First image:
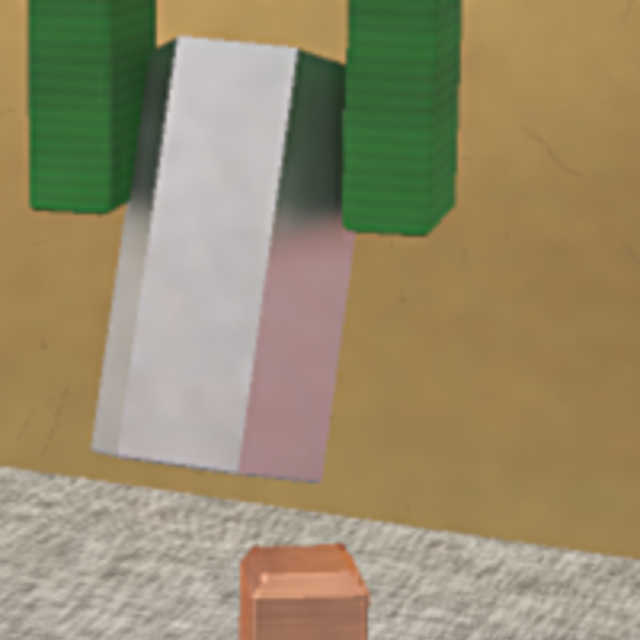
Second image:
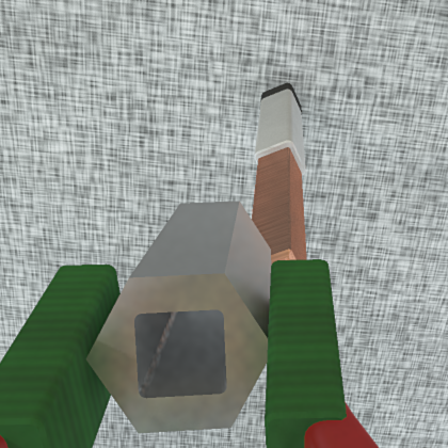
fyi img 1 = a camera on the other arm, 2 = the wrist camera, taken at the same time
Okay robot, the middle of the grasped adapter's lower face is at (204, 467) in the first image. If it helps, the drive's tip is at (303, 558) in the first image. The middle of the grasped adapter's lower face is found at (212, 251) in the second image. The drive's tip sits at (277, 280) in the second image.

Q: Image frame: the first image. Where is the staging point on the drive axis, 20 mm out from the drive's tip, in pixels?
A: (307, 381)
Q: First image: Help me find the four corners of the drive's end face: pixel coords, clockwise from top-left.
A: (250, 543), (343, 541), (359, 574), (261, 577)
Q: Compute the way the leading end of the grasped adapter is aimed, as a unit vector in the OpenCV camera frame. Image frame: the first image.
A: [-0.14, 0.99, -0.09]
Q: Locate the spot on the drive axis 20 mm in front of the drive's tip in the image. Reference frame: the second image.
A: (276, 338)
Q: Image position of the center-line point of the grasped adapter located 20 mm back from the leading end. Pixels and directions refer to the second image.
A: (202, 283)
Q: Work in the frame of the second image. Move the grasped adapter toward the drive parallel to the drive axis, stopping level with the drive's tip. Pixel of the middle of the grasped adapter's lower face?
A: (214, 239)
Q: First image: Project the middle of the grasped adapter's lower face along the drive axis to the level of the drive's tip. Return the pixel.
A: (204, 509)
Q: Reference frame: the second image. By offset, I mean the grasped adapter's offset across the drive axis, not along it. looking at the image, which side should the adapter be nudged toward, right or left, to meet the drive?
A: right
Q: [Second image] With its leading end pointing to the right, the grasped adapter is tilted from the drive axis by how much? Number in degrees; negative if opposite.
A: -0.2
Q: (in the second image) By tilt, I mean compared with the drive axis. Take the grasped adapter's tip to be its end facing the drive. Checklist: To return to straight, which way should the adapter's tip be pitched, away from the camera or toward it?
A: The tip should be pitched 17.6° toward the camera.
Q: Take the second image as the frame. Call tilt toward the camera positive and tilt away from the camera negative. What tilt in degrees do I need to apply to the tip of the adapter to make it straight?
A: +17.6°
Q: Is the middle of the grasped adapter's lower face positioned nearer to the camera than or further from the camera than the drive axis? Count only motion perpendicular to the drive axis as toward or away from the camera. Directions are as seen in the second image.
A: nearer
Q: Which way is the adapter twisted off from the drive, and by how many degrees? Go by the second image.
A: Clockwise, 21.6°
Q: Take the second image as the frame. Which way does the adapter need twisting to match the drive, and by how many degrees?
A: Counterclockwise, 21.6°
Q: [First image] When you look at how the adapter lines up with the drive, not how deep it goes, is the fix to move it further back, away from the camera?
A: No
